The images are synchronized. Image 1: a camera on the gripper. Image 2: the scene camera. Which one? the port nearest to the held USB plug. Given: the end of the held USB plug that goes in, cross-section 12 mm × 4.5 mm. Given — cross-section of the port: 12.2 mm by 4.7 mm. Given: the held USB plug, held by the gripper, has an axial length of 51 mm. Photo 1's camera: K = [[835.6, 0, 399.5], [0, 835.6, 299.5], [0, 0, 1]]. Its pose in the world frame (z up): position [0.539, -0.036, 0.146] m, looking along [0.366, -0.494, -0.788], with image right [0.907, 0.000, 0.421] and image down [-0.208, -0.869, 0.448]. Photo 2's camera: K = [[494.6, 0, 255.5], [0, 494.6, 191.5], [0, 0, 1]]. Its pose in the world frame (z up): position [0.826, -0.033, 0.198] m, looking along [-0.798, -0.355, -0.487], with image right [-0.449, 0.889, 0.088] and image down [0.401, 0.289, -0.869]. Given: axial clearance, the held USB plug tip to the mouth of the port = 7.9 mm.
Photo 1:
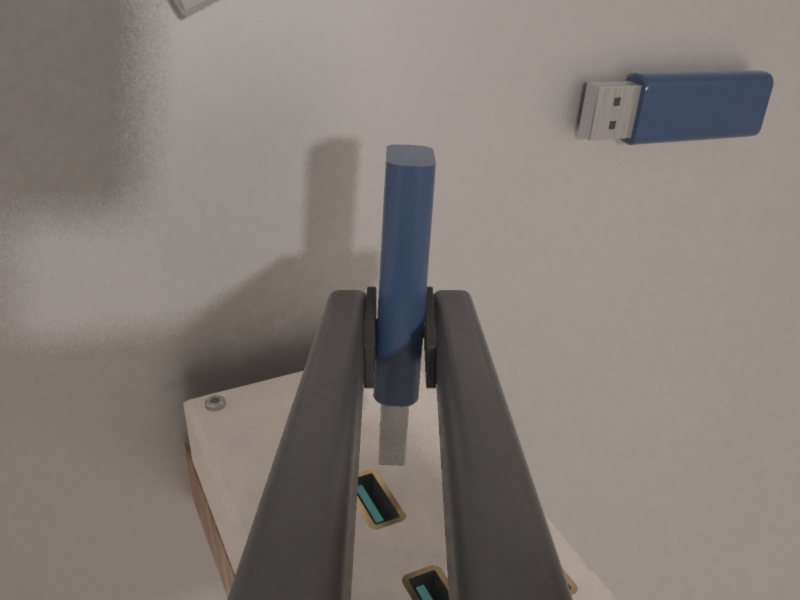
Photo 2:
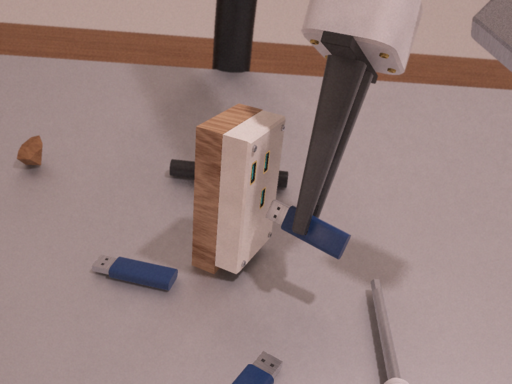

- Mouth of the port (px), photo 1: (373, 498)
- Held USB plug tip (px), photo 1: (391, 447)
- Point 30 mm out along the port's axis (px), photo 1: (370, 353)
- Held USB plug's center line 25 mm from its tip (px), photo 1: (400, 313)
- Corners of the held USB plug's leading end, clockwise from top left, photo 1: (379, 428), (404, 430), (405, 466), (378, 465)
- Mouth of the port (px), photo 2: (262, 198)
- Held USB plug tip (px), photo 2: (270, 208)
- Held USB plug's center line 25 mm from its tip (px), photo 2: (305, 226)
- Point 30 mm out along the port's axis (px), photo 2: (307, 212)
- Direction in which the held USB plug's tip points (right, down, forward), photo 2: [-0.82, -0.42, 0.39]
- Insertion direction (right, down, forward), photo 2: [-0.89, -0.29, 0.36]
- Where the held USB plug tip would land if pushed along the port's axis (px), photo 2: (258, 204)
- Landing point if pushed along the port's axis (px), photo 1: (392, 481)
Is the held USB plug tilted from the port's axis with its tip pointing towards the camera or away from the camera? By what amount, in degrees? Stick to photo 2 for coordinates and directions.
Away, 2.3 degrees
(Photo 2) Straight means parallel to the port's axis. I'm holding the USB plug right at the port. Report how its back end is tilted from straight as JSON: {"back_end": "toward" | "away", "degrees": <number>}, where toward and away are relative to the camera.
{"back_end": "toward", "degrees": 2.3}
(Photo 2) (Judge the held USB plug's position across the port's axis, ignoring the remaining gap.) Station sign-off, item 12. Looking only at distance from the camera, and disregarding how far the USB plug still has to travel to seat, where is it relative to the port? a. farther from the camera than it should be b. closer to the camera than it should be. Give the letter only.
b
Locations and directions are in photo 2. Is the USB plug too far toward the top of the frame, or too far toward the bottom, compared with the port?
Too far toward the bottom
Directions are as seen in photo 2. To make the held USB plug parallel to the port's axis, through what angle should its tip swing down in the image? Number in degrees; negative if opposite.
8.6
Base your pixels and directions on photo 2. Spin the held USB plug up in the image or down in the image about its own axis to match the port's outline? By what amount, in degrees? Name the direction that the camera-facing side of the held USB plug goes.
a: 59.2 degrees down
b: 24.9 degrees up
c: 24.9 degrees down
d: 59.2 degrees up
c
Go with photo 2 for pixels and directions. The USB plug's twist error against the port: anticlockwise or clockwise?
The twist error is clockwise.
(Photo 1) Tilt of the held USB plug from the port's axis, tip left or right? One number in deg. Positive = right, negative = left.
-3.6
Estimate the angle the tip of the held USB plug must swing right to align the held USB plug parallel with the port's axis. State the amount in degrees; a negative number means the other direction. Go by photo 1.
3.6
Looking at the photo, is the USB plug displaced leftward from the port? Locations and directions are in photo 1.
No
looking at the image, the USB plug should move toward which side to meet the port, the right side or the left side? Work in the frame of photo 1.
the left side
